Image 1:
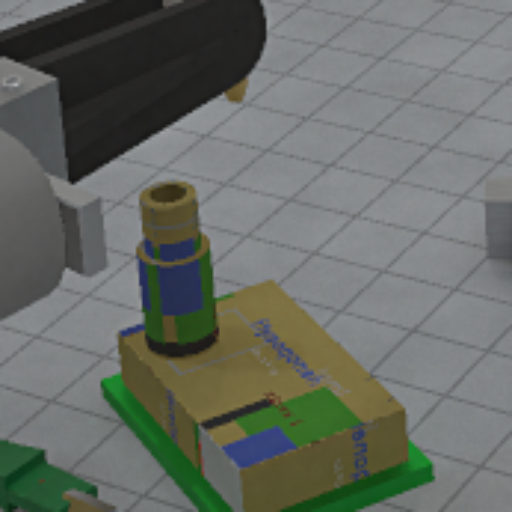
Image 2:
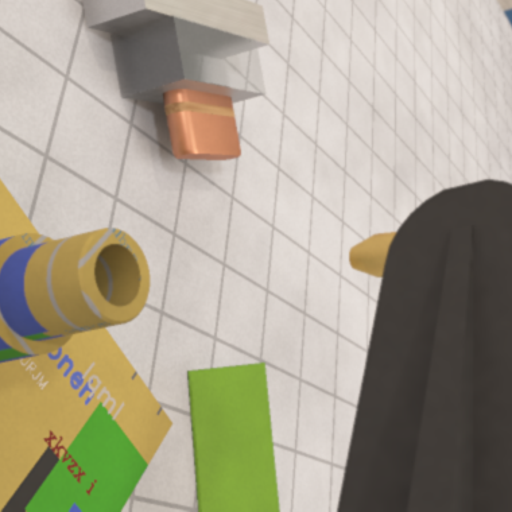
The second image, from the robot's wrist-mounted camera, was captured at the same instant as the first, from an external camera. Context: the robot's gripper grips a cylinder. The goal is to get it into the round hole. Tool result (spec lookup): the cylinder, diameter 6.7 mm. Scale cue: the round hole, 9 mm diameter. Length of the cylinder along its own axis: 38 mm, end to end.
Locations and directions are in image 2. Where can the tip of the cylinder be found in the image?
(354, 257)

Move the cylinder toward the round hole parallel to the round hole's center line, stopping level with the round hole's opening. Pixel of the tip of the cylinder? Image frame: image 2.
(206, 289)

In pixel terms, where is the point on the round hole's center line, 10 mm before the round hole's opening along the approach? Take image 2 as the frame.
(177, 261)

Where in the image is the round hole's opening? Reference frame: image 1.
(167, 193)

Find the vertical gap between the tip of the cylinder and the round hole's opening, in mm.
26.9

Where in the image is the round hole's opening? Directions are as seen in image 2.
(118, 274)

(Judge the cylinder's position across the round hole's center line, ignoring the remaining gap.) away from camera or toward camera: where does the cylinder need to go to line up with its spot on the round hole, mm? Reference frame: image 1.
away from camera, 7.6 mm

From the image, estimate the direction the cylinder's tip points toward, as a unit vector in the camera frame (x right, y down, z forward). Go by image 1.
[0.09, 0.89, 0.46]

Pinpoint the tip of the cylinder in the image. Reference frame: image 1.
(236, 99)

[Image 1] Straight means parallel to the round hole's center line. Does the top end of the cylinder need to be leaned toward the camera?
No

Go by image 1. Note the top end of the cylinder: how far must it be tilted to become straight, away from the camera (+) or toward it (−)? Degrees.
5°

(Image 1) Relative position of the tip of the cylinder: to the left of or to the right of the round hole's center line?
right

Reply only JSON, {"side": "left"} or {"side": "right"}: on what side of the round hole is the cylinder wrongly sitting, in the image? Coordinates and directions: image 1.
{"side": "right"}

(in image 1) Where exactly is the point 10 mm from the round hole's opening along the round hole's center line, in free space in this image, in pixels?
(163, 156)

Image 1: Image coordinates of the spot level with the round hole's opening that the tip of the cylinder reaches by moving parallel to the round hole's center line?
(245, 201)
